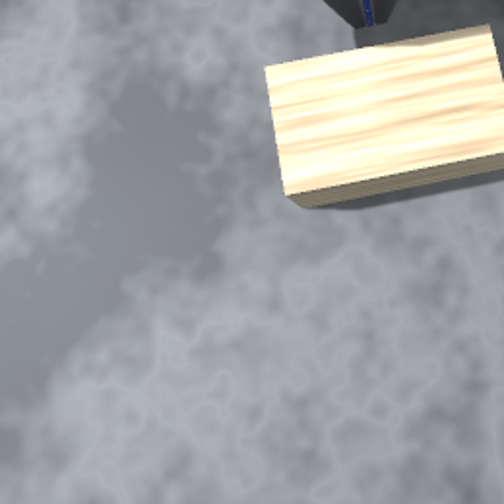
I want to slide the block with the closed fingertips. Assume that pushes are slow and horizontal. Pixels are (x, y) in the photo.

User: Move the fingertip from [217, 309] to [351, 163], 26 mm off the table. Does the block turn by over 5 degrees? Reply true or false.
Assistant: true
